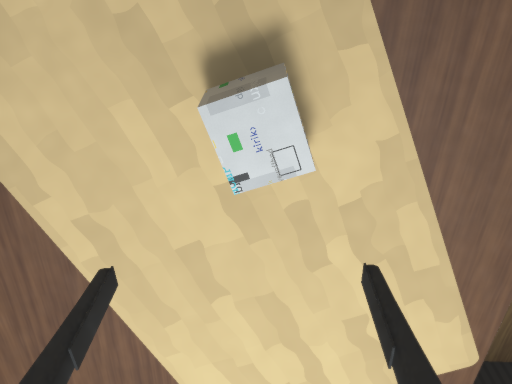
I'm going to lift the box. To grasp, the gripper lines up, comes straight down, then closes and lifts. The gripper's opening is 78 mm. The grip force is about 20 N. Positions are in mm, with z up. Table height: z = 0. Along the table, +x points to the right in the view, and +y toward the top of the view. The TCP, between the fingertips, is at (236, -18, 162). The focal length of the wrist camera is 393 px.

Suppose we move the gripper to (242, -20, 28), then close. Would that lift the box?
Yes.

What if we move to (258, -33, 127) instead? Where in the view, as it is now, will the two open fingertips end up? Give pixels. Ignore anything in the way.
(204, 247) and (393, 245)

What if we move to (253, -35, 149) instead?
(181, 288) and (394, 285)
